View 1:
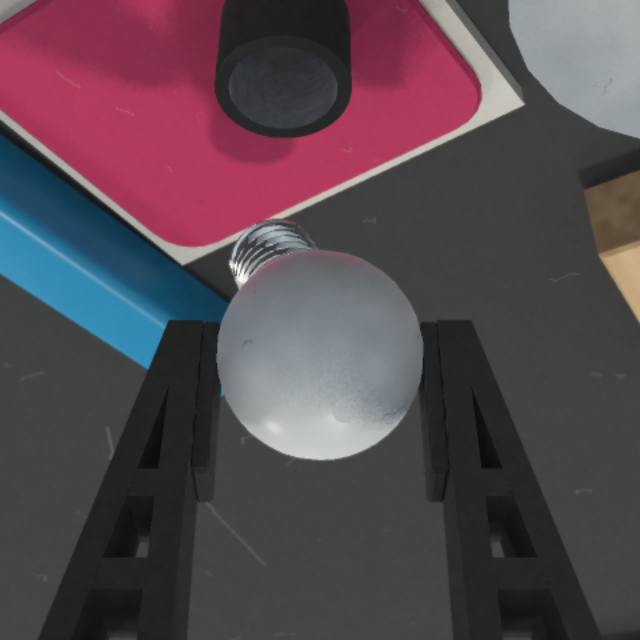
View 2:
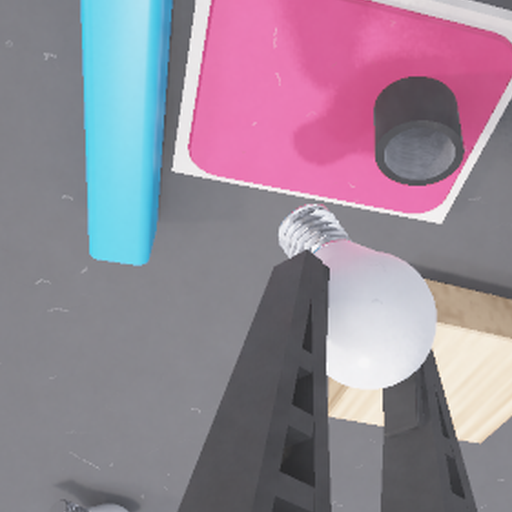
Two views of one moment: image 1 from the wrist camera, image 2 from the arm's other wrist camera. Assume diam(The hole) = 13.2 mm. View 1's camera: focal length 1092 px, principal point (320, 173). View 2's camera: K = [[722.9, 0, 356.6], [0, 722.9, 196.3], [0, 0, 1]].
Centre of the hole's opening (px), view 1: (283, 89)
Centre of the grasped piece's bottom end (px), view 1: (272, 256)
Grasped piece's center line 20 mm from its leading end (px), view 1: (307, 327)
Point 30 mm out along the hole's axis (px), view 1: (276, 286)
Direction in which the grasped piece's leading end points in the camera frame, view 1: [-0.25, -0.35, 0.90]
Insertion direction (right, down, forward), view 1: [0.00, -0.72, 0.69]
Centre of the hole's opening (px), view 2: (419, 154)
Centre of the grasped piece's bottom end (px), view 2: (304, 226)
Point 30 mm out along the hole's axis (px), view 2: (430, 284)
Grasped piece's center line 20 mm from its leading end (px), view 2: (351, 294)
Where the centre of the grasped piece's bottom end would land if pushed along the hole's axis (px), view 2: (305, 210)
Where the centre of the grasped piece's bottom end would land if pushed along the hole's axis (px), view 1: (273, 233)
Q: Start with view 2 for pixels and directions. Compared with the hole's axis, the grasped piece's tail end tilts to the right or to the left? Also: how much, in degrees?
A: 28° right
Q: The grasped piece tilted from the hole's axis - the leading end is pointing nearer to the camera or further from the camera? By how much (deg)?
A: 4° further
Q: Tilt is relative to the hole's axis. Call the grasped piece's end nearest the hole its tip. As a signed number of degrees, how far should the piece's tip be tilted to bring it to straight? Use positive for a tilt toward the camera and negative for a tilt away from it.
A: +4°
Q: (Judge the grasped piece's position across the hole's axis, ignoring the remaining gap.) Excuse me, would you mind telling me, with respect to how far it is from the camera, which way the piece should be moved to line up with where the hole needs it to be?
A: Nearer the camera
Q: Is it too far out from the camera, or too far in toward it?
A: Too far out from the camera, 15 mm.
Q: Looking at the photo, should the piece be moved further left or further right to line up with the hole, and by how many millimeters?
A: Further right, 22 mm
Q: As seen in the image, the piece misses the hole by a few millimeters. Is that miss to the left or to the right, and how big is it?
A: To the left, 22 mm
